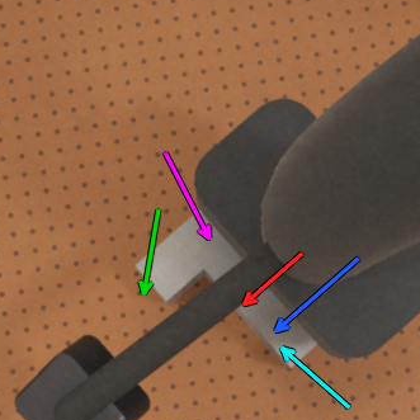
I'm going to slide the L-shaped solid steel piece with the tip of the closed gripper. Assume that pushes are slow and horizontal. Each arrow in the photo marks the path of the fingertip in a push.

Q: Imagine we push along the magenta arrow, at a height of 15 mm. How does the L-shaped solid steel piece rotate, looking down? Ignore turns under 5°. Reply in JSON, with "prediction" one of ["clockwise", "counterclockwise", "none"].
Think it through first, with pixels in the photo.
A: The push goes from (165, 153) to (208, 237).
In the photo, it goes mostly down.
The center of mass is at (231, 283).
The push's line passes through the center of mass.
Pushing down, through the center of mass, slides it with almost no turn.
Answer: {"prediction": "none"}
